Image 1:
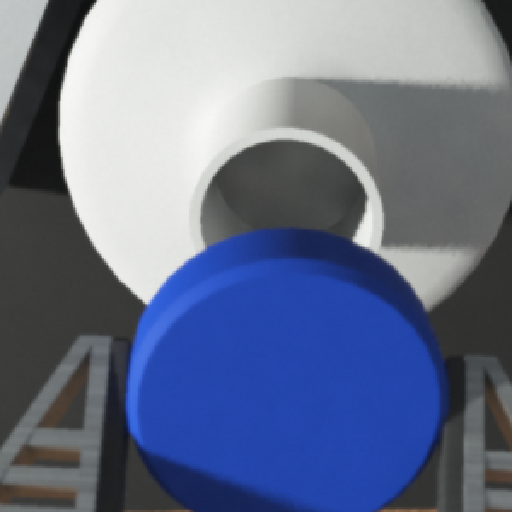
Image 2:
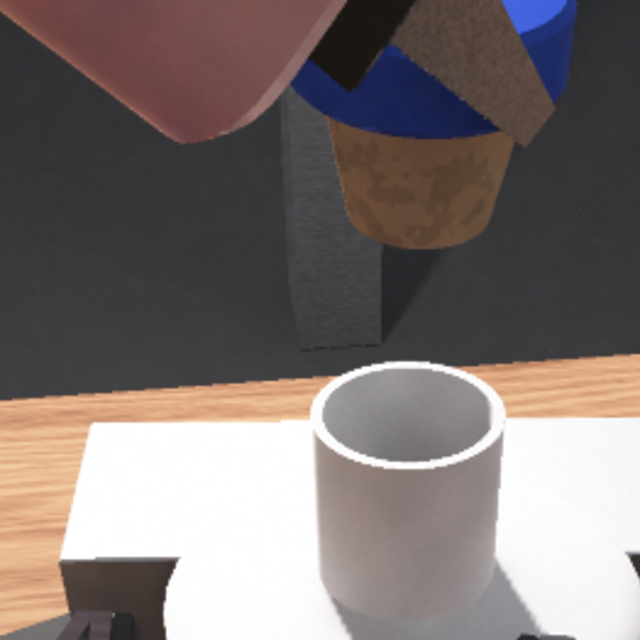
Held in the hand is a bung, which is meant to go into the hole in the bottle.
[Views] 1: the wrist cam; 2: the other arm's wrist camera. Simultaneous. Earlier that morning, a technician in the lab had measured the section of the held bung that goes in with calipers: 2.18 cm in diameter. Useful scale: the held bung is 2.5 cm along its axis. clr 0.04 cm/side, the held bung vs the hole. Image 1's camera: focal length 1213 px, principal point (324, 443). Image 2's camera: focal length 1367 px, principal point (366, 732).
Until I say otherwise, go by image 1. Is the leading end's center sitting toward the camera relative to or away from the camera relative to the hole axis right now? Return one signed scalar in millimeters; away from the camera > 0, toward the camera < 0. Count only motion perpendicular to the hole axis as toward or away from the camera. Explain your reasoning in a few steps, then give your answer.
Image 1: leading end at (278, 301), hole at (286, 224)
Image 2: leading end at (418, 211), hole at (407, 412)
Let g be the gap along the axis, d the offset away from image 1's camera, and s the offset to the right in image 1
s ≈ -0.2 mm
In image 1 it looks 8.6 mm out along the axis: 0.36 g + 0.93 d = 8.6
In image 2 it looks 22.9 mm out along the axis: 0.84 g - 0.23 d - 0.48 s = 22.9
Solving: g = 26.8 mm, d = -1.1 mm
So: -1.1
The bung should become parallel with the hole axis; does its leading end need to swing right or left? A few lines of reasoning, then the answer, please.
Leading end at (278, 301)
20 mm back along its center line: (287, 388)
If it were straight, that would be at (272, 386)
The difference has a component of 14.6 px right
At about 10.24 px/mm, that's 14.6 / 10.24 = 1.4 mm
Its back end leans asin(1.4 / 20) = 4° that way, so its leading end points left
So: right
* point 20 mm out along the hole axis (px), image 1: (281, 285)
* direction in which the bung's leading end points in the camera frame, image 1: [-0.07, -0.52, 0.85]
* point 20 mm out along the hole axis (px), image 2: (410, 268)
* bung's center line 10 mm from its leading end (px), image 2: (422, 127)
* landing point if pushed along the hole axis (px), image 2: (414, 410)
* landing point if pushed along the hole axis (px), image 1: (285, 216)
